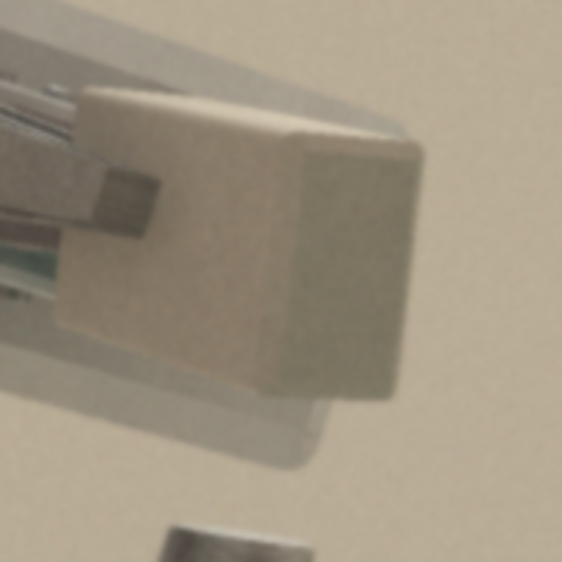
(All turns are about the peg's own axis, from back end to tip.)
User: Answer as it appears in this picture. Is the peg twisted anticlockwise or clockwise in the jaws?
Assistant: anticlockwise

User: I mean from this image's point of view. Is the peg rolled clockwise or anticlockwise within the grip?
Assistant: anticlockwise
